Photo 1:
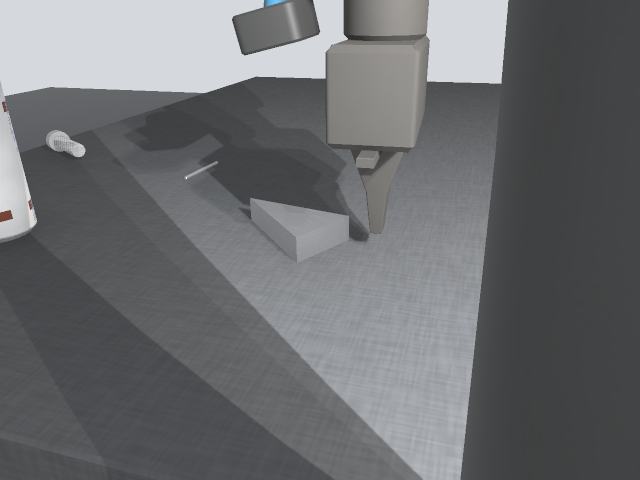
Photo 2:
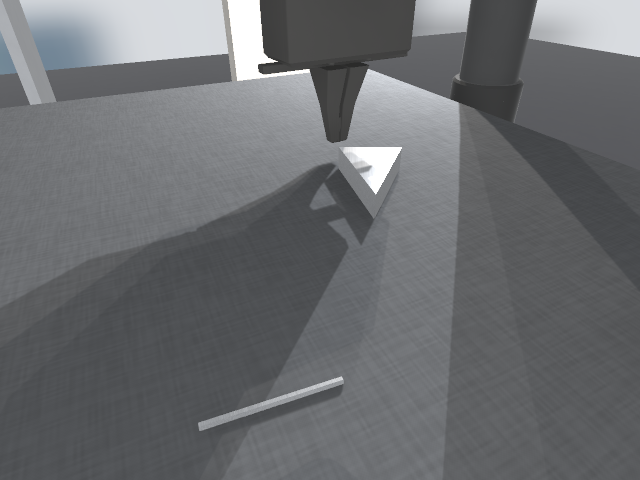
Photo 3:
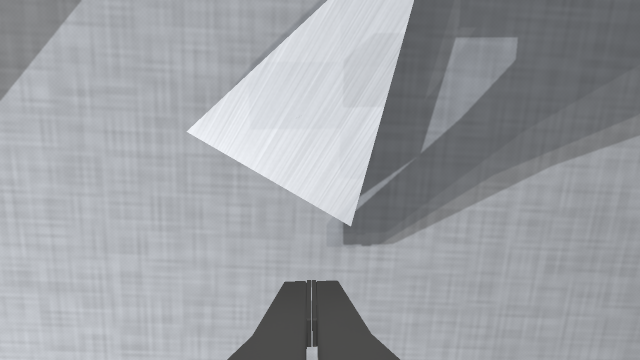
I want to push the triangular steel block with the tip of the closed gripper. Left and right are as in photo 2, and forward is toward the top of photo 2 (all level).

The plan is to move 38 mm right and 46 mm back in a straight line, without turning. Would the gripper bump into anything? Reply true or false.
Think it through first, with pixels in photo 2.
Path of the gripper's tip: (336, 140) to (385, 160)
Height above the table: 16 mm to 16 mm
After 24 mm, a finger hits the triangular steel block at (349, 147).
Answer: true
